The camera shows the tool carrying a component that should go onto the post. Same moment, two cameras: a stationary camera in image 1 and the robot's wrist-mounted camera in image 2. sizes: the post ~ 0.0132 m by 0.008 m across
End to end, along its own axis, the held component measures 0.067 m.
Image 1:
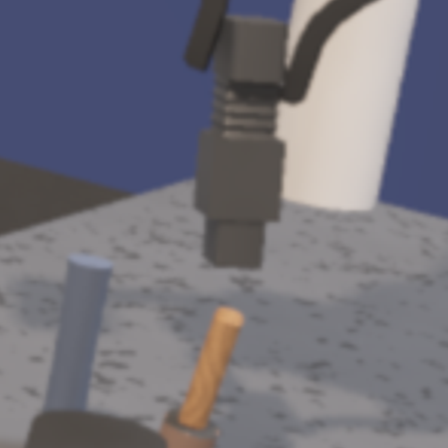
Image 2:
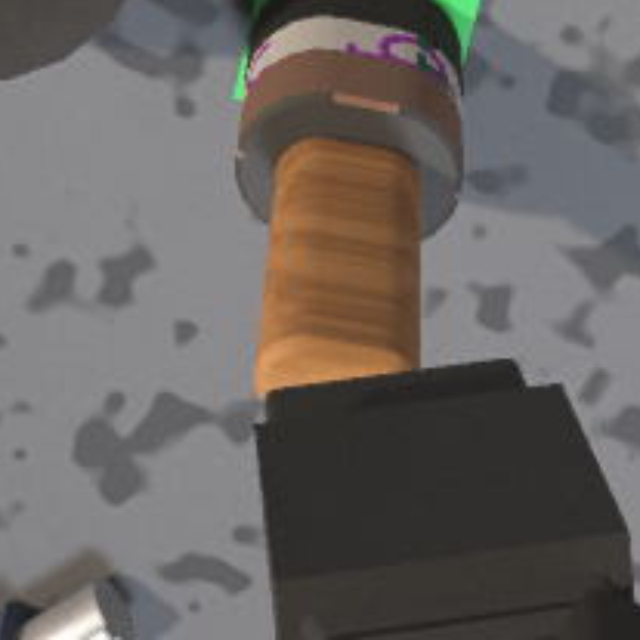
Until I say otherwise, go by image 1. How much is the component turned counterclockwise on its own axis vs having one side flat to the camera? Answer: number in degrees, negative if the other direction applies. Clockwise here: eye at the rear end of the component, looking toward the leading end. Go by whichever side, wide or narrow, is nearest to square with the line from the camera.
+13
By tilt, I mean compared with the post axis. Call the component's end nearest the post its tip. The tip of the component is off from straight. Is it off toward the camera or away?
toward
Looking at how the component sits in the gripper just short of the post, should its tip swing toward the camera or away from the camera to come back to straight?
Its tip should swing 4° away from the camera.
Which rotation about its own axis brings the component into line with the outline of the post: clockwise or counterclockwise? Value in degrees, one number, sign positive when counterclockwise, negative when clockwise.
-17
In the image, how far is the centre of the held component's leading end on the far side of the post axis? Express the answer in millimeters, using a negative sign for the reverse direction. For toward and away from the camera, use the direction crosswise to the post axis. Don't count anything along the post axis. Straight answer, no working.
+4.1
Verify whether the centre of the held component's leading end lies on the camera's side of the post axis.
No
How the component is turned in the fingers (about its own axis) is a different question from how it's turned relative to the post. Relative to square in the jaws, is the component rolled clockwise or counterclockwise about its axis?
Counterclockwise
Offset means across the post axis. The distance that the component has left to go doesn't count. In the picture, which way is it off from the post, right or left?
left
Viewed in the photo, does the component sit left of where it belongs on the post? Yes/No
Yes
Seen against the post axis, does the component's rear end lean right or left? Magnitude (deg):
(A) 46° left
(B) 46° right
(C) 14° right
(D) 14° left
D
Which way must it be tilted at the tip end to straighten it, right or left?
left
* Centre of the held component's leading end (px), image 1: (231,263)
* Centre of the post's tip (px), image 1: (230,314)
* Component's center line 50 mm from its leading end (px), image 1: (247,82)
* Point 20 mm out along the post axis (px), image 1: (253,247)
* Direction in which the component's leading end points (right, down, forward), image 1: [-0.07, 0.99, 0.11]
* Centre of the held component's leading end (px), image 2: (398,458)
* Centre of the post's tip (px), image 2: (337,391)
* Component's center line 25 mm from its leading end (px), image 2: (443,626)
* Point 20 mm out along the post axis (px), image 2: (328,560)
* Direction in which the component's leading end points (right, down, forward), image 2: [-0.14, -0.17, 0.98]
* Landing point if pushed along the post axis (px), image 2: (400,355)
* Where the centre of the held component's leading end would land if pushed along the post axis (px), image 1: (216,305)
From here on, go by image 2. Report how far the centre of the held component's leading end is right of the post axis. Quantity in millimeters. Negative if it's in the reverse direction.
+4.8
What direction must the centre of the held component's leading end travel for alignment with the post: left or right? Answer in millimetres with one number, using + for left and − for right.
+4.8
